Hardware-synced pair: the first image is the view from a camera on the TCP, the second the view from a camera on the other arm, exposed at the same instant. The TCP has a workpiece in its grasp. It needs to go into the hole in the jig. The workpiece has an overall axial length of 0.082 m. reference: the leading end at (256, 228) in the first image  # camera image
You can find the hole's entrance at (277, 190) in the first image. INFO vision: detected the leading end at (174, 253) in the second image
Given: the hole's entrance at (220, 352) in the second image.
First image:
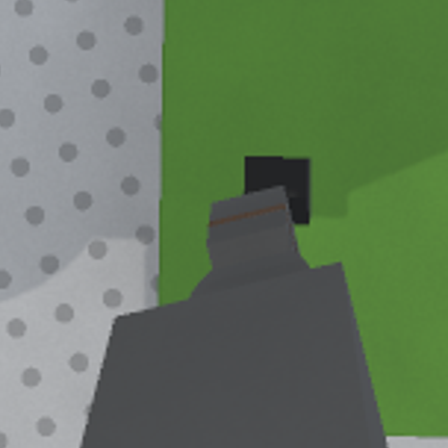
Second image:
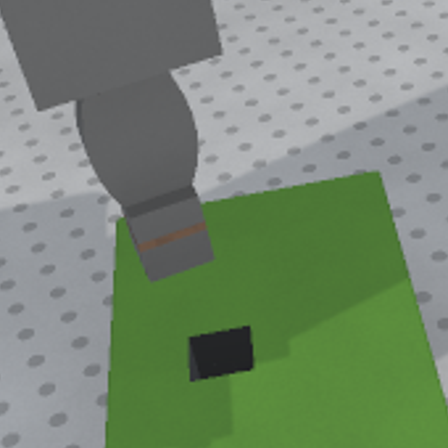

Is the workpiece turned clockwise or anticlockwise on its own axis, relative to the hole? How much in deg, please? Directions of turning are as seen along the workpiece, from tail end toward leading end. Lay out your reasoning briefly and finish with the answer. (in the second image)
Across its leading end, its midline runs from (143, 264) to (204, 243)
Matched to the hole, that would run from (142, 259) to (205, 247)
So it's rolled about 15° anticlockwise
Answer: 15° anticlockwise
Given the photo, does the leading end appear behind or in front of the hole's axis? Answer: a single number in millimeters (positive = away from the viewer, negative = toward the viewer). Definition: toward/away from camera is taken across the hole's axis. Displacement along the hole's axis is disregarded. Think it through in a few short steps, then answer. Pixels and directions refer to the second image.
The second image: leading end at (174, 253), hole at (220, 352)
The first image: leading end at (256, 228), hole at (277, 190)
Let g be the gap along the axis, d the offset away from the second image's camera, and s the offset to the right in the second image
s ≈ -2.9 mm
In the second image it looks 17.7 mm out along the axis: 0.74 g + 0.68 d + 0.01 s = 17.7
In the first image it looks 5.1 mm out along the axis: 0.4 g - 0.91 d - 0.1 s = 5.1
Solving: g = 20.5 mm, d = 3.7 mm
Answer: 3.7
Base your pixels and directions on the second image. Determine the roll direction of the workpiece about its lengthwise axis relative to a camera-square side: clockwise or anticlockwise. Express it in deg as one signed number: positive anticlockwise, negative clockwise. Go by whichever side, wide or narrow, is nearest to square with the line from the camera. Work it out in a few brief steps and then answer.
Across its leading end, its midline runs from (143, 264) to (204, 243)
Square to the camera, that would run from (143, 262) to (204, 244)
So it's rolled about 6° anticlockwise
Answer: 6
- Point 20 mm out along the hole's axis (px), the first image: (279, 249)
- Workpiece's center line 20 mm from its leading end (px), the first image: (255, 303)
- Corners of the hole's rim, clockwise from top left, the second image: (188, 337), (250, 325), (254, 369), (189, 382)
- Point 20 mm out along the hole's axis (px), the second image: (196, 265)
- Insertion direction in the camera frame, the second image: [0.12, 0.77, 0.63]
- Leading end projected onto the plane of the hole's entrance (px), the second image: (200, 343)
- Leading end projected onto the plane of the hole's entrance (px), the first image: (257, 170)
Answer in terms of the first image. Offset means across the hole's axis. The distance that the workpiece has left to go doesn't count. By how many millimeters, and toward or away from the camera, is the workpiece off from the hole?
3.4 mm toward the camera.
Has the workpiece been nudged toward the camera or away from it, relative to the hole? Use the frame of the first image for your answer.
Toward it
